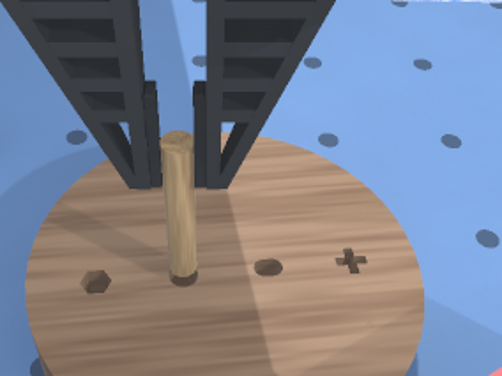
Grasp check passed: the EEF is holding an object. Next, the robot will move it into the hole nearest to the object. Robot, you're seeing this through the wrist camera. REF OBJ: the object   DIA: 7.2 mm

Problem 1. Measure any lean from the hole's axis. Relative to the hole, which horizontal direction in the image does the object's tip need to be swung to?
Left
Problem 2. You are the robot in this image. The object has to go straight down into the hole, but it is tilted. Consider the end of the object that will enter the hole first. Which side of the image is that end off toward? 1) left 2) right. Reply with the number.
2
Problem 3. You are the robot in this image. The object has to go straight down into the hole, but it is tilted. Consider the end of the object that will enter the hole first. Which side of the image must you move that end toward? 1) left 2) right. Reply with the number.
1
